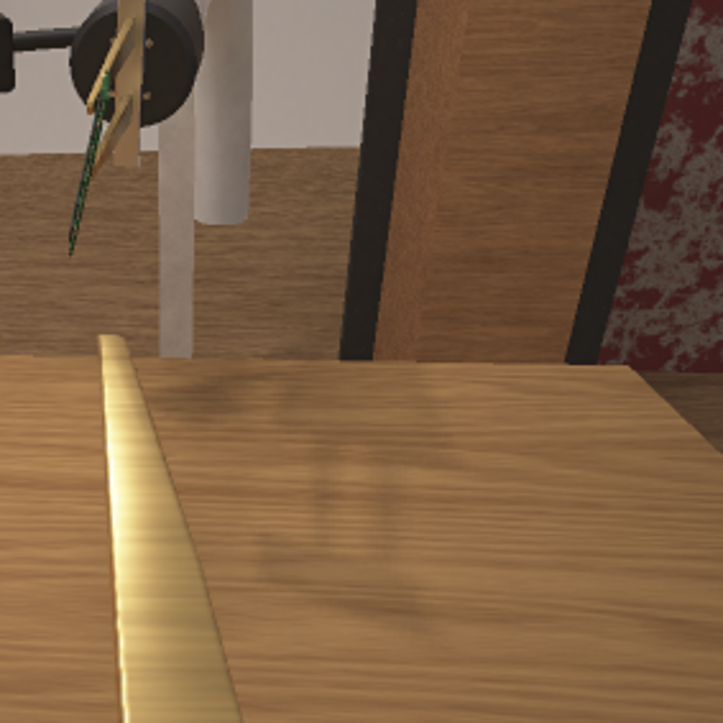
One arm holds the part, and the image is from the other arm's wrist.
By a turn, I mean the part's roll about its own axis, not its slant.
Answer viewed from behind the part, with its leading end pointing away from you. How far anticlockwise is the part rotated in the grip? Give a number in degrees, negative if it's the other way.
12
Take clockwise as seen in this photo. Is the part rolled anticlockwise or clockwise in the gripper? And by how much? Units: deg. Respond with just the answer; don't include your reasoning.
clockwise, 12 degrees
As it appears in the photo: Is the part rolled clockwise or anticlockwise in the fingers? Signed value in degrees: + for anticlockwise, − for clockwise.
-12
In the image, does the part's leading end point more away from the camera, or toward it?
toward
